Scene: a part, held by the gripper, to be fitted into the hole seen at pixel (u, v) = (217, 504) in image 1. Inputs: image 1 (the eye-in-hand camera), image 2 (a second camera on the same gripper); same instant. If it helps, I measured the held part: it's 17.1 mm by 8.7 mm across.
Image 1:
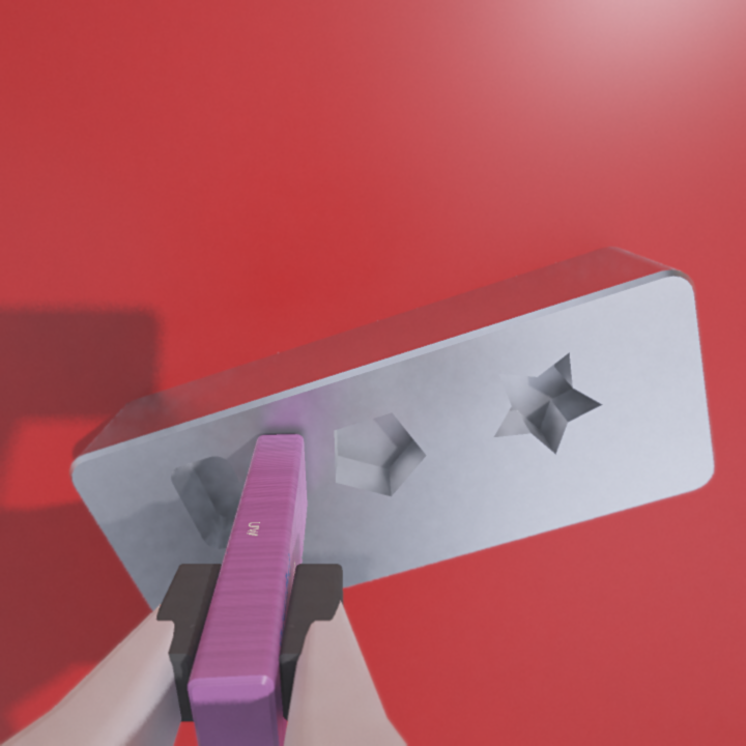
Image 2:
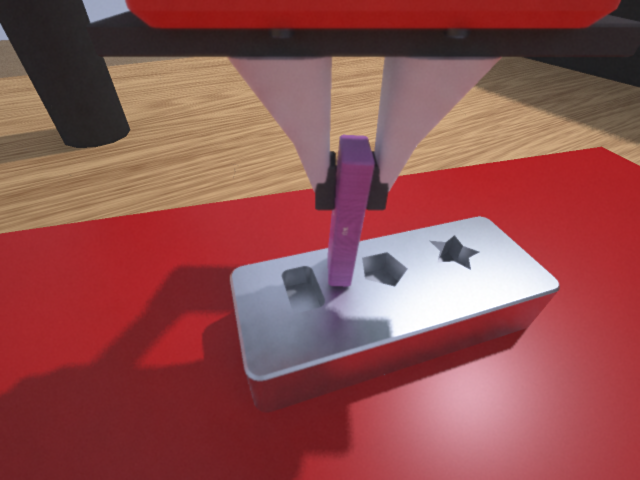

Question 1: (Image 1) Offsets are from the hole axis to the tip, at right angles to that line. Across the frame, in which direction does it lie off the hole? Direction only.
right
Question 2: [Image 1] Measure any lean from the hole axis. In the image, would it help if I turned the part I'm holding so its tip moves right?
Yes
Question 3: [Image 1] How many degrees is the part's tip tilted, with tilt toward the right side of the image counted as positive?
-2°
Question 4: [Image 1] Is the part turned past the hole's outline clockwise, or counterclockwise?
clockwise
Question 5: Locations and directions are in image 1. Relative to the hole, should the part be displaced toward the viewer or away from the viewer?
Away from the viewer
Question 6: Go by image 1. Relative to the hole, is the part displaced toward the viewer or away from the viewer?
Toward the viewer
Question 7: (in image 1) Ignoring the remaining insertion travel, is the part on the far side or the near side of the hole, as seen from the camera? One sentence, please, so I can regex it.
It is on the near side.
